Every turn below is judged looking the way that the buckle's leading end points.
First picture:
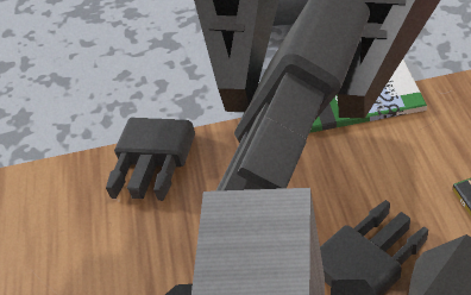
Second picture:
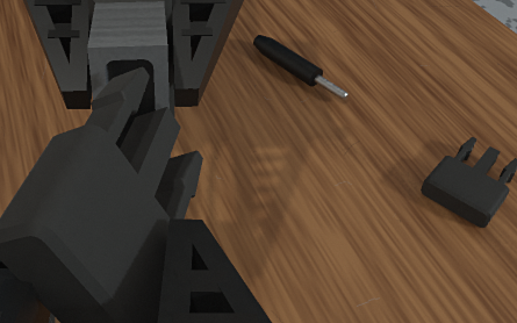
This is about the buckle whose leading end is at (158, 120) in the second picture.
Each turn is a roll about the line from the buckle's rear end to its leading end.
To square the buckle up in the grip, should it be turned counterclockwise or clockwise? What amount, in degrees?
28.7 degrees clockwise
